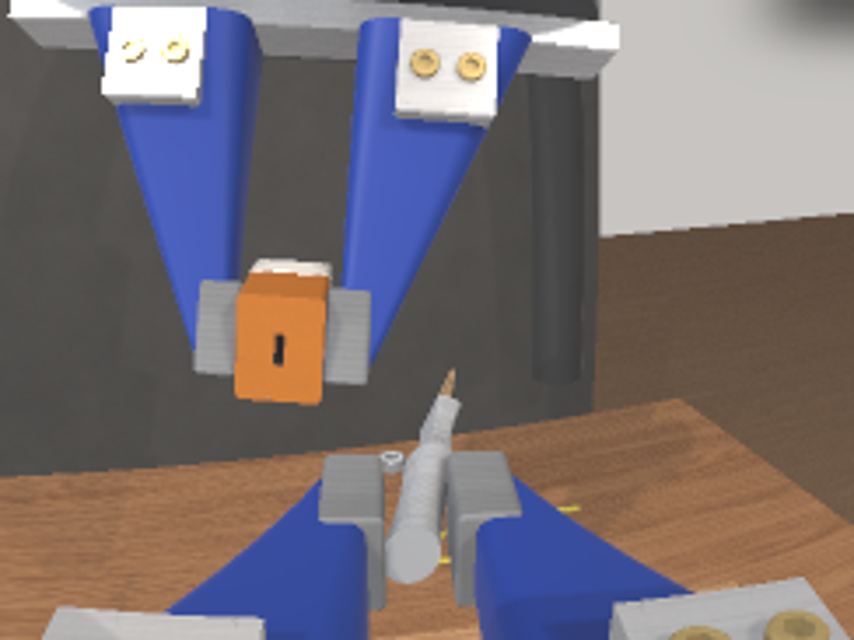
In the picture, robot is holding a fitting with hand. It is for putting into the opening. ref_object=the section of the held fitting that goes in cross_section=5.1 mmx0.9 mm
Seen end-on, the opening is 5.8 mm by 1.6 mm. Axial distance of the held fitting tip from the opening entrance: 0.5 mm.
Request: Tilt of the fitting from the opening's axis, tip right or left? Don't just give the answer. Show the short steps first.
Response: Tip at (447, 381)
30 mm back along its center line: (428, 473)
If it were straight, that would be at (465, 464)
The difference has a component of 36.0 px left
At about 7.19 px/mm, that's 36.0 / 7.19 = 5.0 mm
Its tail end leans asin(5.0 / 30) = 10° that way, so its tip points right
So: Right
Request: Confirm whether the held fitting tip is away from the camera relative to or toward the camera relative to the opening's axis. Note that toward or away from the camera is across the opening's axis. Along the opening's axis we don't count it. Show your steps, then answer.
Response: Tip at (447, 381), opening at (279, 350)
Gap along the axis ≈ 0.5 mm
Pushed straight in, it lands at (447, 380)
Its miss has a component of 24.5 px away from the camera
Scale that way ≈ 5.43 px/mm
Offset = 24.5 / 5.43 = 4.5 mm
So: Away
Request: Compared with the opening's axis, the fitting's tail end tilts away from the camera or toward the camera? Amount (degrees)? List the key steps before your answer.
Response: If it were straight, the fitting would be seen about 23° from end-on
It's seen about 26° from end-on
Its tail end leans 26 - 23 = 3° away from the camera, so its tip points toward the camera
So: Away, 3°
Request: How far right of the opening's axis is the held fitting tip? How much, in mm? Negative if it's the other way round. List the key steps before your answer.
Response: Tip at (447, 381), opening at (279, 350)
Gap along the axis ≈ 0.5 mm
Pushed straight in, it lands at (447, 380)
Its miss has a component of 170.0 px right
Scale that way ≈ 5.88 px/mm
Offset = 170.0 / 5.88 = 28.9 mm
So: 28.9
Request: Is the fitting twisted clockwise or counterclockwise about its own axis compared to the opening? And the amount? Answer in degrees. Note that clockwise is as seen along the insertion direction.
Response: Hard to tell from this view: somewhere between 45° clockwise and 15° clockwise. I'd look again from closer, or from another side.
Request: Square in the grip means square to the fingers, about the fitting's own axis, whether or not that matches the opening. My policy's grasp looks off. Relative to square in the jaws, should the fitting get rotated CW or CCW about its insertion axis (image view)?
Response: CCW
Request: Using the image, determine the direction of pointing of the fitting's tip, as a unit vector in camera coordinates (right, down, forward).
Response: [0.15, -0.25, 0.96]
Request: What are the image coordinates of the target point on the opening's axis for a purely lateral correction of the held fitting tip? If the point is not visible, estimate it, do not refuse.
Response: (278, 351)
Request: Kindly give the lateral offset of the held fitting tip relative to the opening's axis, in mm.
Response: 29.3 mm
